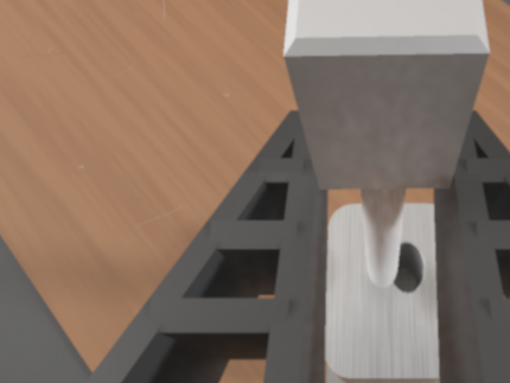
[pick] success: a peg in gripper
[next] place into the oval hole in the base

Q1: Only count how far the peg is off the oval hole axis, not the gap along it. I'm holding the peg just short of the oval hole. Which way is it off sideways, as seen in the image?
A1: Left.
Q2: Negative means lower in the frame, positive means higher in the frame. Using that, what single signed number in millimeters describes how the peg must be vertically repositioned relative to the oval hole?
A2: +1.7 mm
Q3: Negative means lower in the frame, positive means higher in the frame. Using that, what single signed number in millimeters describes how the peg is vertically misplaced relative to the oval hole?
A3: -1.7 mm
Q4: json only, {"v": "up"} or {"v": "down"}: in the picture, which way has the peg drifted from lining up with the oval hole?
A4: {"v": "down"}
